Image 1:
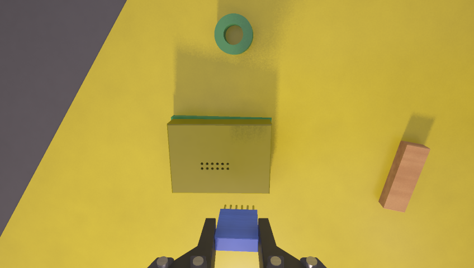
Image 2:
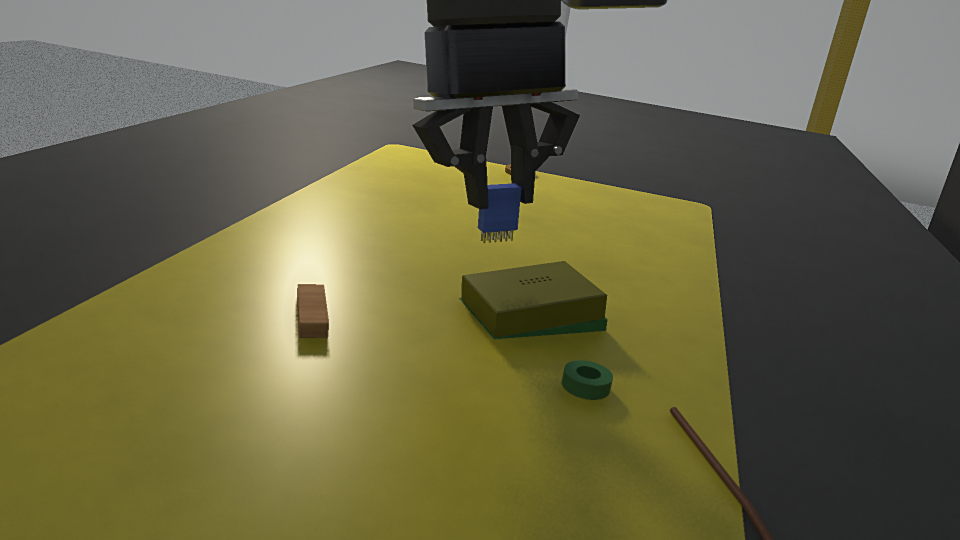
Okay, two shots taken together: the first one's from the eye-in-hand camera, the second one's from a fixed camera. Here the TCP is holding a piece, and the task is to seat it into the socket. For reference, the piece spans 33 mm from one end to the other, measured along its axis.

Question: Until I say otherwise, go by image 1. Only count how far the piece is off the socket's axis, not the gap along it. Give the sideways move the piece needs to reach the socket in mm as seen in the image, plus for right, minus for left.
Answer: -19 mm
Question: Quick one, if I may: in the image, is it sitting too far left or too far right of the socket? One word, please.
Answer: right
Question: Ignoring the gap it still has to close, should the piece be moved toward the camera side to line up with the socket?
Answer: Yes
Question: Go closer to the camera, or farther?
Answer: Closer.
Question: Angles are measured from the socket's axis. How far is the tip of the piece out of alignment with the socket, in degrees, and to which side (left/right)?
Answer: 2 degrees, right
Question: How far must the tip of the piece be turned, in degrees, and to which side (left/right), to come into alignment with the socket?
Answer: 2 degrees, left
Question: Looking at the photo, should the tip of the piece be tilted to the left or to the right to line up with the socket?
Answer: To the left.
